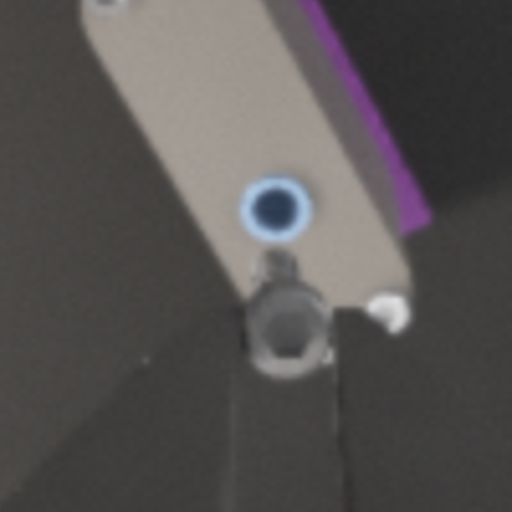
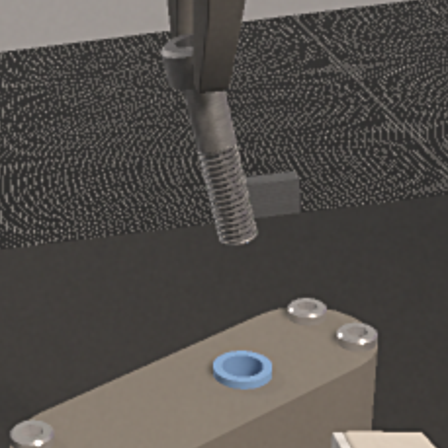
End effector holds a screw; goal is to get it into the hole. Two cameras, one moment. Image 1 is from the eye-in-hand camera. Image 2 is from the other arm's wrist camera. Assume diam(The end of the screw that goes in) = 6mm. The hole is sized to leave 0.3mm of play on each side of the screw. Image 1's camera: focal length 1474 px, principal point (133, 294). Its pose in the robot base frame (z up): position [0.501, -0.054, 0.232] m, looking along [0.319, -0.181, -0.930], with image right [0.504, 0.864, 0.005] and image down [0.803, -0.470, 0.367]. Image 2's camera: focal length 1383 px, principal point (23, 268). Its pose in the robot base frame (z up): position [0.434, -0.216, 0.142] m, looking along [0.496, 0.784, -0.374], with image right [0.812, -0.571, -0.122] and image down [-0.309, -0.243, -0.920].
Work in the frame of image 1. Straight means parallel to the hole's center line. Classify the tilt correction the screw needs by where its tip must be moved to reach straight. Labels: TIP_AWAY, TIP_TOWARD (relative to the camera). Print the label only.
TIP_TOWARD
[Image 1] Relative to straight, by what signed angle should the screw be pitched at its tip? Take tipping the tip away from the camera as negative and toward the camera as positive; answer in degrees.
+12°
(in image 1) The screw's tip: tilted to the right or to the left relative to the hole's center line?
left
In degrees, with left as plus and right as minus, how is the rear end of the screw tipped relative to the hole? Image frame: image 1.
-3°
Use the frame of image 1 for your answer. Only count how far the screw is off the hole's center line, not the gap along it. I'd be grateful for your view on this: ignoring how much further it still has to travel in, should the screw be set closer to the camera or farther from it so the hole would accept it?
farther
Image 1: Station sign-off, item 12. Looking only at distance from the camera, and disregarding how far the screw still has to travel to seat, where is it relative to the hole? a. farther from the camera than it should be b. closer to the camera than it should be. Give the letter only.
b
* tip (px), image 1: (275, 271)
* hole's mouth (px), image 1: (275, 210)
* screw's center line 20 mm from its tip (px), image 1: (283, 308)
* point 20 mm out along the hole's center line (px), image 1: (274, 269)
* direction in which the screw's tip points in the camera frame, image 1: [0.05, -0.21, 0.98]
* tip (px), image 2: (238, 237)
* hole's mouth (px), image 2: (242, 366)
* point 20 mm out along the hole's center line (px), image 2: (245, 253)
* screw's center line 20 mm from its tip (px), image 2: (210, 116)
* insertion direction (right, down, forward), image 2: [0.05, 0.88, 0.46]
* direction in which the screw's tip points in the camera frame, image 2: [0.27, 0.86, 0.42]
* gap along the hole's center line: 22.9 mm
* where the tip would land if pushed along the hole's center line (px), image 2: (236, 366)
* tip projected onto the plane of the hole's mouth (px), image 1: (276, 202)
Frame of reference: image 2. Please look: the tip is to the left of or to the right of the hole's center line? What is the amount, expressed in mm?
1.0 mm left
